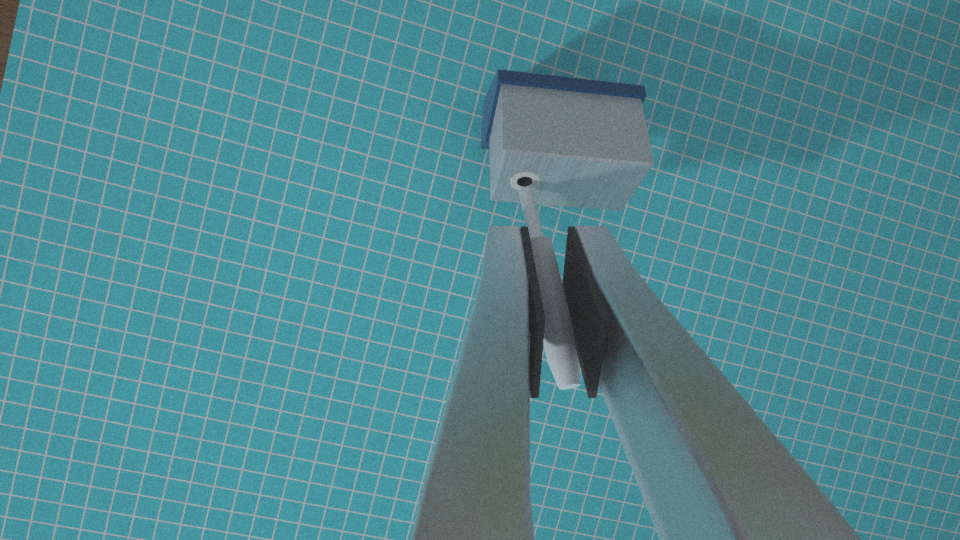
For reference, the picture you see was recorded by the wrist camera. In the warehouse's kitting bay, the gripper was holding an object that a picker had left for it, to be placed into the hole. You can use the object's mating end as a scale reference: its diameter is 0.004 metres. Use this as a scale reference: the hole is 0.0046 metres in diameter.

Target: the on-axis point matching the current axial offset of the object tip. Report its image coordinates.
(525, 188)

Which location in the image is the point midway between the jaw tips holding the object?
(545, 260)

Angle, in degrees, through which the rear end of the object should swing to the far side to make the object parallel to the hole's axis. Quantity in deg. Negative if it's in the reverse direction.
-3

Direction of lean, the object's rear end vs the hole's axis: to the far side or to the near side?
far side

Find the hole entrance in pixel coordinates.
(524, 181)

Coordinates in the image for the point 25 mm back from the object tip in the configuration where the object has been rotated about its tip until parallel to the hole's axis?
(528, 266)

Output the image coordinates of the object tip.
(524, 189)

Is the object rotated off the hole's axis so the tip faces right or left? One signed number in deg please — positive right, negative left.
-8

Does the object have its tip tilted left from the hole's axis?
yes

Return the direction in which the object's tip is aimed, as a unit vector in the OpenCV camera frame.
[-0.15, -0.89, 0.43]

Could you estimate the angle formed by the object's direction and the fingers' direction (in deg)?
35

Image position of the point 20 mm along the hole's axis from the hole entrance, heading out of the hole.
(527, 241)
